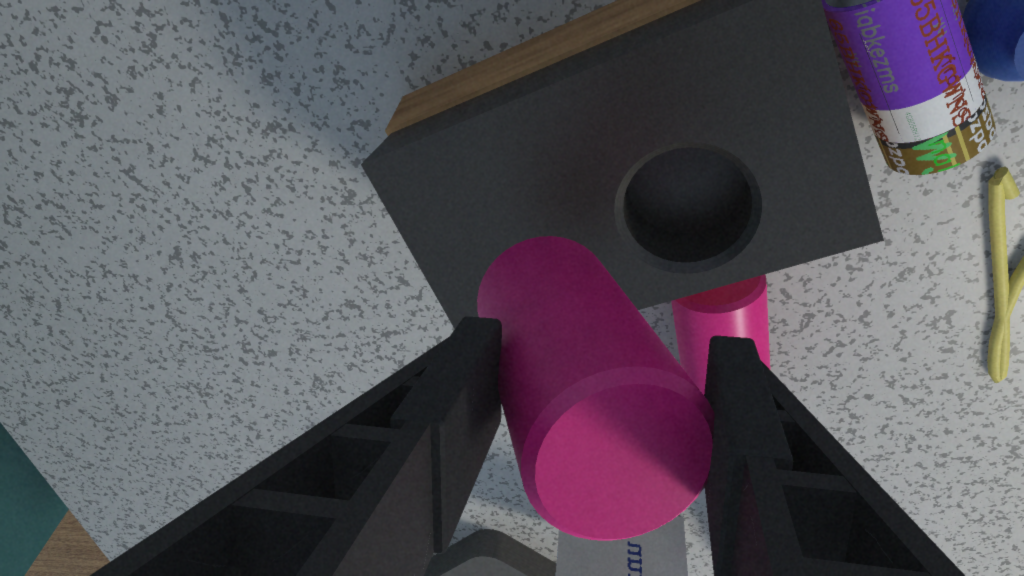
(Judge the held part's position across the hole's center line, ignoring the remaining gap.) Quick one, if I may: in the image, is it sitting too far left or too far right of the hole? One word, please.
left
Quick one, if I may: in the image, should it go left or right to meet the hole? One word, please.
right
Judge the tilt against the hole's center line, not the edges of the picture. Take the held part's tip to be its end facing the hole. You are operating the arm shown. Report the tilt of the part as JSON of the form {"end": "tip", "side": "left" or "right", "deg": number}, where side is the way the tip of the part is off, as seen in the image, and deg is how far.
{"end": "tip", "side": "left", "deg": 18.5}
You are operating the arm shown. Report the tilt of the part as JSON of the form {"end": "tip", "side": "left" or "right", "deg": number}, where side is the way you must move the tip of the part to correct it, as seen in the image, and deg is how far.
{"end": "tip", "side": "right", "deg": 18.5}
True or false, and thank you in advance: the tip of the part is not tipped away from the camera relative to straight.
False
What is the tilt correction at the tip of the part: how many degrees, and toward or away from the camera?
10.7° toward the camera
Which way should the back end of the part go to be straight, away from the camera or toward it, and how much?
Away from the camera, 10.7 degrees.
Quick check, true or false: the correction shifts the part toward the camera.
True
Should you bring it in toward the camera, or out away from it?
In toward the camera
